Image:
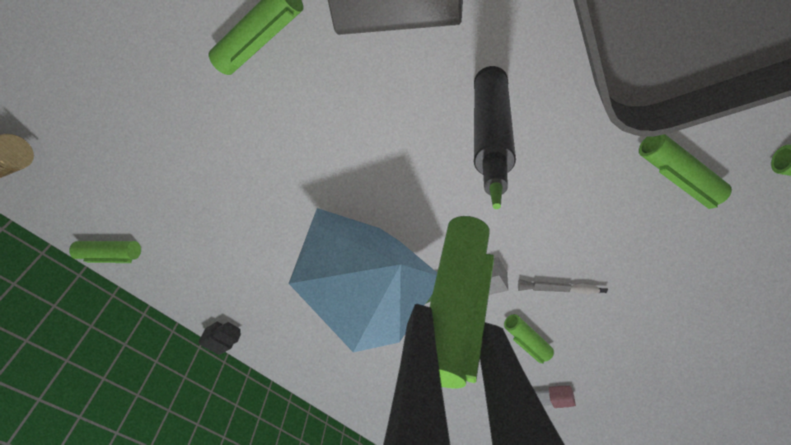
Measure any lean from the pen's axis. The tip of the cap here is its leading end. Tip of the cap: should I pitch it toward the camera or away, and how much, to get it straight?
Away, 8°

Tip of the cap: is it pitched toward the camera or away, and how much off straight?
Toward, 8°

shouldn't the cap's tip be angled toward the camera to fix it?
no

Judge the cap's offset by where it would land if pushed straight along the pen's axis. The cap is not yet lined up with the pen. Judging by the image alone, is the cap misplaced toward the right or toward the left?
Toward the left

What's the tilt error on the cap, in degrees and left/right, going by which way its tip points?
8° right

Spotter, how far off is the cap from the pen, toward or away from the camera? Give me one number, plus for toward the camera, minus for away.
-3.0 mm

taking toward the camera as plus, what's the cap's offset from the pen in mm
-3.0 mm
